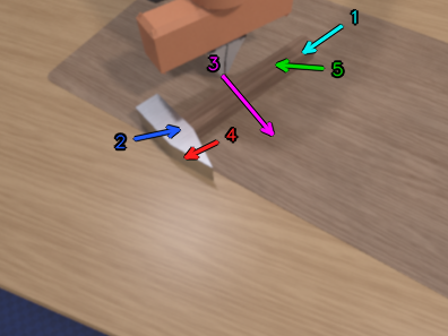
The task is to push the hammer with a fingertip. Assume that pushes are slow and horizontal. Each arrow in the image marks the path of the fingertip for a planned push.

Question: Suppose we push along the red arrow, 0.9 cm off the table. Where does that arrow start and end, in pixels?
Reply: From [216, 142] to [186, 157]

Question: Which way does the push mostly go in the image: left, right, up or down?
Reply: left

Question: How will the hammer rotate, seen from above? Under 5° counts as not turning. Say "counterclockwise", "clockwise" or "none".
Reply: clockwise
